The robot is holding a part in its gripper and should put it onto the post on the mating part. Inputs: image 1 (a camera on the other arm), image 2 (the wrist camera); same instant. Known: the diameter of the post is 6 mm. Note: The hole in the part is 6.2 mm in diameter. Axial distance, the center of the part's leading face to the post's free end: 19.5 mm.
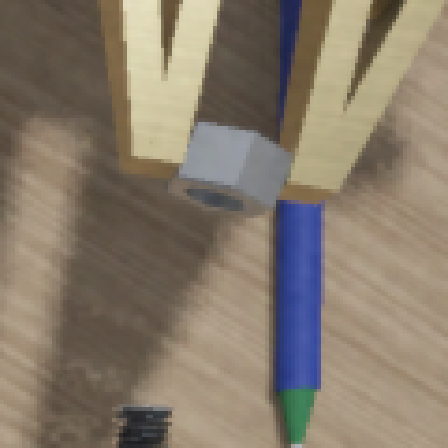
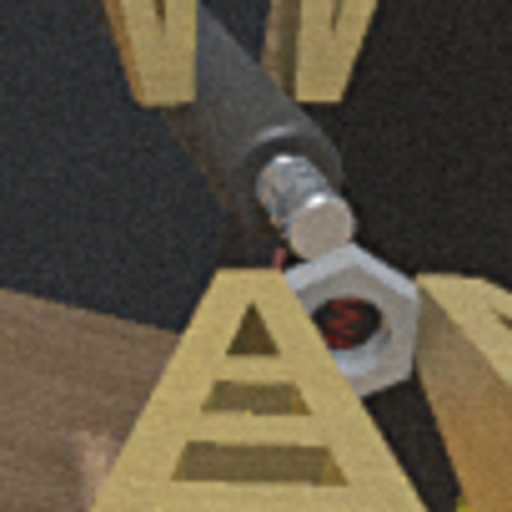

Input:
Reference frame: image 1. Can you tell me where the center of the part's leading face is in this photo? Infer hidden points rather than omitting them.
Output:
(216, 199)
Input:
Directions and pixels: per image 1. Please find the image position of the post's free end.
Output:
(144, 407)
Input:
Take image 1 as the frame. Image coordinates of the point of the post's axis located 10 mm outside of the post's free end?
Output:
(152, 303)
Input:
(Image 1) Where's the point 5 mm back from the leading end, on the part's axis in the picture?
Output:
(236, 145)
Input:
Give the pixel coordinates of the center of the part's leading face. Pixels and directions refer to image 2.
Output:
(342, 312)
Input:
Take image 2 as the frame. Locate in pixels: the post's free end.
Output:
(322, 230)
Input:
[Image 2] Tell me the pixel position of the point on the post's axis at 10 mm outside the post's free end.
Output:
(360, 277)
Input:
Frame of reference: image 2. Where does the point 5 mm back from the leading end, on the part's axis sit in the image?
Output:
(346, 335)
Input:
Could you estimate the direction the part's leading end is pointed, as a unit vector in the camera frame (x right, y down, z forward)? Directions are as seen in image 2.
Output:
[0.18, -0.36, 0.92]
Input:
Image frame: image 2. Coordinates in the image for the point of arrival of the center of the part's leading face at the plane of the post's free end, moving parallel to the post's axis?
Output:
(269, 215)
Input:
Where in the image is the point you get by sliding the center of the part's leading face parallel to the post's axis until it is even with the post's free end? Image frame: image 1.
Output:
(198, 407)
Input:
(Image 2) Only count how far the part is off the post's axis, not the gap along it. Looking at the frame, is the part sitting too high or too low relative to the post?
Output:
Too high
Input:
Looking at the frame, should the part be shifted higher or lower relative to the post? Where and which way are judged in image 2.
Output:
Lower
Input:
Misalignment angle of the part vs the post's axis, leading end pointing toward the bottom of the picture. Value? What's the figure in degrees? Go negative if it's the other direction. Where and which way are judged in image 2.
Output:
5.4
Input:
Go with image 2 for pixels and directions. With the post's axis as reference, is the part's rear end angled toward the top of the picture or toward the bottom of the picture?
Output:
Up
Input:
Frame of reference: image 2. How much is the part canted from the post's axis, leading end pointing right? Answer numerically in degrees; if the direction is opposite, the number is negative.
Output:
15.7
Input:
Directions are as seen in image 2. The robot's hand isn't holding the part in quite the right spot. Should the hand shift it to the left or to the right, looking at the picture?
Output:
It should shift it to the right.
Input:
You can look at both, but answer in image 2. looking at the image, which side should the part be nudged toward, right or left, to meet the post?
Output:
right
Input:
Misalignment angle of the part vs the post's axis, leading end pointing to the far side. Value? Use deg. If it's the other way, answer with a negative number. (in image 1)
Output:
1.0
